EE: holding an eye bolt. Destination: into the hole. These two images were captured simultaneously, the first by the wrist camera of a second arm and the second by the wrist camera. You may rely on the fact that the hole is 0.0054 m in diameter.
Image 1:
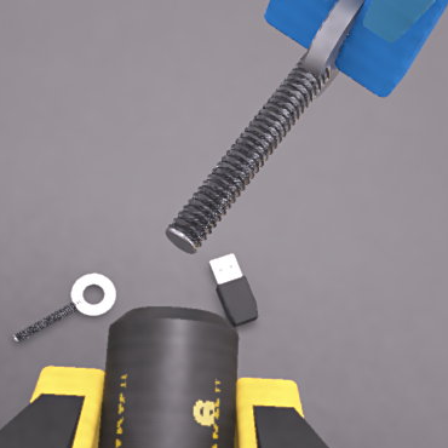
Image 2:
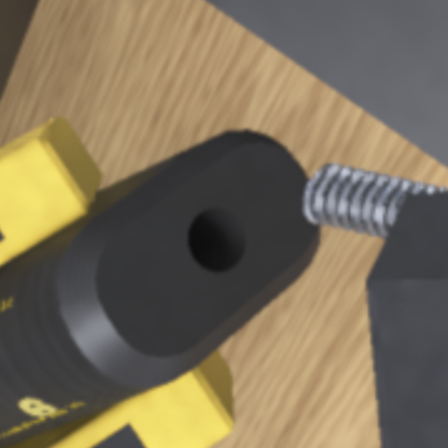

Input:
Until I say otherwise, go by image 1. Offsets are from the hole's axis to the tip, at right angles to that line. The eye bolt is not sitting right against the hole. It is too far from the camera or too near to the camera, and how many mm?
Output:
Too far from the camera, by 1.1 mm.
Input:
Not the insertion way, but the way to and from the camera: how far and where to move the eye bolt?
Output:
1.1 mm closer to the camera
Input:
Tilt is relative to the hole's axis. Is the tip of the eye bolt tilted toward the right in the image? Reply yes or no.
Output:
no
